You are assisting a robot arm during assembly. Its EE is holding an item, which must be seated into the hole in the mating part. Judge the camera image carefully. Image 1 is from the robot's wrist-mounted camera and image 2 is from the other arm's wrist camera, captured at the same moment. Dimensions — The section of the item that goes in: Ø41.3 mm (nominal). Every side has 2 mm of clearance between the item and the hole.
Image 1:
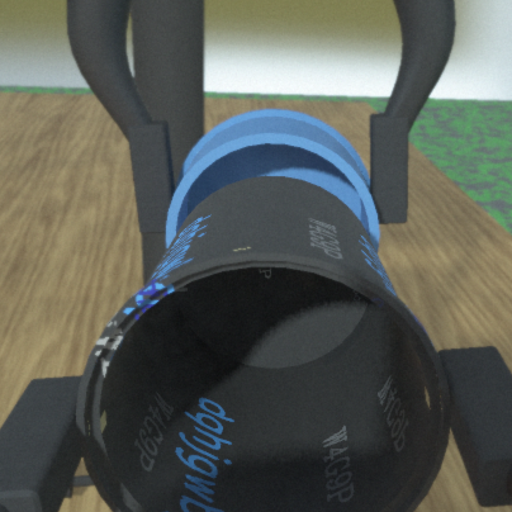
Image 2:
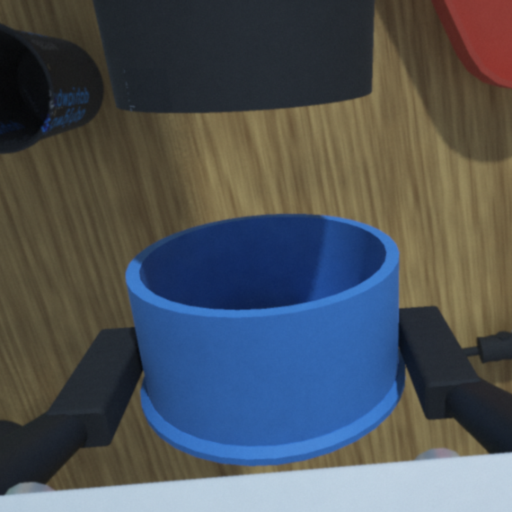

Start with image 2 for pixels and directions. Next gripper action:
It's lined up and straight, so slide it straight in.
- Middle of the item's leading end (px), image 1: (273, 277)
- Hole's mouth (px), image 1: (273, 239)
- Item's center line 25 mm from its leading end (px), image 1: (271, 329)
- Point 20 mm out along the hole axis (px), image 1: (272, 268)
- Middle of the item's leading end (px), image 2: (247, 96)
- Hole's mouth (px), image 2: (265, 253)
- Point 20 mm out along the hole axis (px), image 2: (255, 147)
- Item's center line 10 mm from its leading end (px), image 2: (241, 30)
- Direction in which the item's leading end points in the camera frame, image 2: [0.04, 0.93, 0.37]
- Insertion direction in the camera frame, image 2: [0.04, 0.93, 0.37]
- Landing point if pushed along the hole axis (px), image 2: (262, 256)
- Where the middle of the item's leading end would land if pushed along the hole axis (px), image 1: (275, 233)
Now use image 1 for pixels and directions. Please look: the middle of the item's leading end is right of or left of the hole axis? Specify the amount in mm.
0.4 mm right
